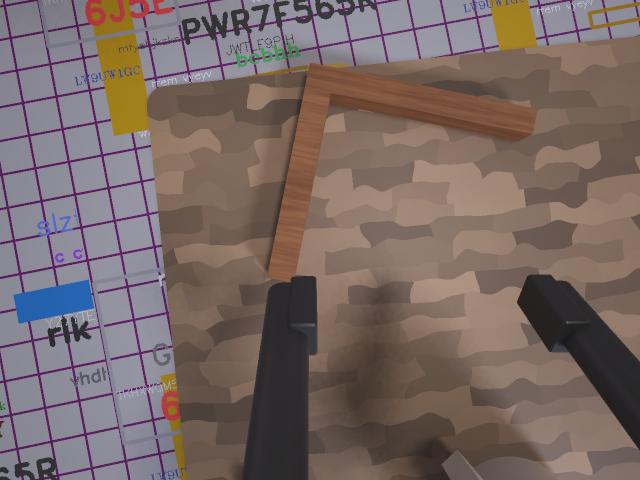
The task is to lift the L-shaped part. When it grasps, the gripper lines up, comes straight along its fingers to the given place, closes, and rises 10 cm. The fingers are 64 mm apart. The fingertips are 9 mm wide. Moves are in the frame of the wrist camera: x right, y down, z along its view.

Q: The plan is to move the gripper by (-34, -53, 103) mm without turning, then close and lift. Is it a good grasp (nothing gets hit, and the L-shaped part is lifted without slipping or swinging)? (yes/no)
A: yes
